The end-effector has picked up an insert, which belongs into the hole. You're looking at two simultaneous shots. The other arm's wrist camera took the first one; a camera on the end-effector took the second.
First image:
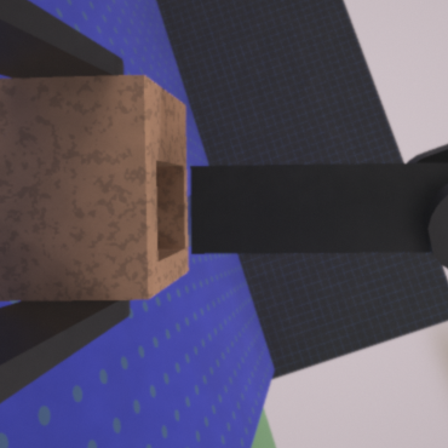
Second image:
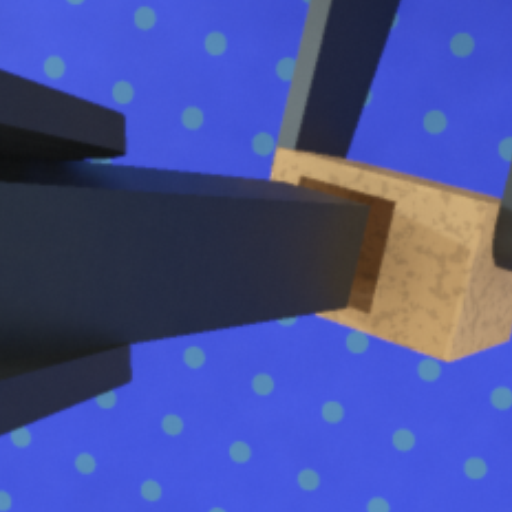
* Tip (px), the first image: (200, 208)
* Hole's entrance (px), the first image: (172, 208)
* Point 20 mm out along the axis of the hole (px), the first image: (255, 207)
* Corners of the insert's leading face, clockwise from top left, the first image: (190, 165), (208, 170), (209, 243), (191, 254)
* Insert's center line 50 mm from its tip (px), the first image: (410, 206)
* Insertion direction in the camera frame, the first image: [-1.00, 0.02, 0.03]
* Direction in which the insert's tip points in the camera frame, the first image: [-1.00, 0.01, 0.02]
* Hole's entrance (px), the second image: (334, 243)
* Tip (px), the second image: (314, 243)
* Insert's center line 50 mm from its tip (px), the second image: (102, 248)
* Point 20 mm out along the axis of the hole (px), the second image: (273, 243)
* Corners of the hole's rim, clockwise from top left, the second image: (300, 174), (396, 201), (369, 314), (276, 281)
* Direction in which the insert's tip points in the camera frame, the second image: [0.42, -0.01, 0.91]
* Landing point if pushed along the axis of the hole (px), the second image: (334, 243)
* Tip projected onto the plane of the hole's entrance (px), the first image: (172, 208)
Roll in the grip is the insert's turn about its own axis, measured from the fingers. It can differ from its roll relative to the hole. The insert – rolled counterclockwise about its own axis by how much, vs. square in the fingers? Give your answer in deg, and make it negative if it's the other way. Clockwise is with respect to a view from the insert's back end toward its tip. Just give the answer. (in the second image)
-16.2
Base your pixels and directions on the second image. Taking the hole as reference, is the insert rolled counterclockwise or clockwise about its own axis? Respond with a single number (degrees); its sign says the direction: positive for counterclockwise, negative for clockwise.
0.0
